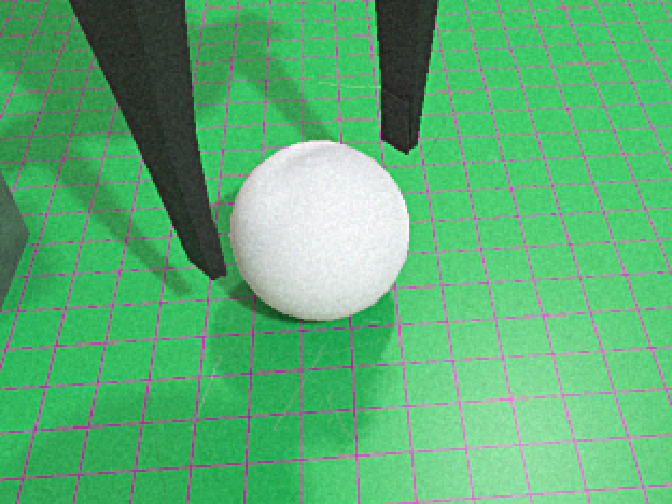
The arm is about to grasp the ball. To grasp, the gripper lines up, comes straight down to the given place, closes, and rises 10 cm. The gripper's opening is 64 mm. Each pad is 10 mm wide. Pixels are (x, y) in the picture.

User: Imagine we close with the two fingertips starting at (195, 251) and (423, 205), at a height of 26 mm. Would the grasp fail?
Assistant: No.
